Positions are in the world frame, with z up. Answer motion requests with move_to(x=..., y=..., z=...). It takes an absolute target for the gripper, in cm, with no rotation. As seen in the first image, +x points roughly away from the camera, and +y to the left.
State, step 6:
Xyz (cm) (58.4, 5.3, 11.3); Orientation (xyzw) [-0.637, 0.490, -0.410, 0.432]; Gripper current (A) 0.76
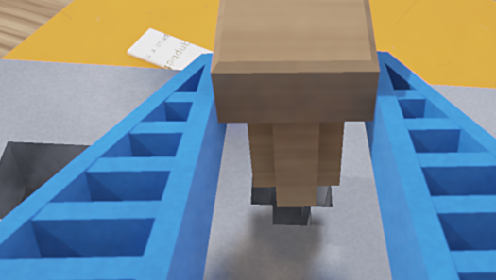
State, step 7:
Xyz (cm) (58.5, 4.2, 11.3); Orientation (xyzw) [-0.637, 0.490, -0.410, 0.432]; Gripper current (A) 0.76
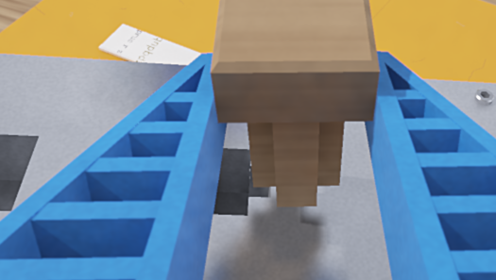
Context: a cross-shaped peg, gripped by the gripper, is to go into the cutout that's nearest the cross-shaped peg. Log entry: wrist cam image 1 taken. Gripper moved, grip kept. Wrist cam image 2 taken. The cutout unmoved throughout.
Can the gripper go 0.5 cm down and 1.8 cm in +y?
move_to(x=58.5, y=6.0, z=10.8)
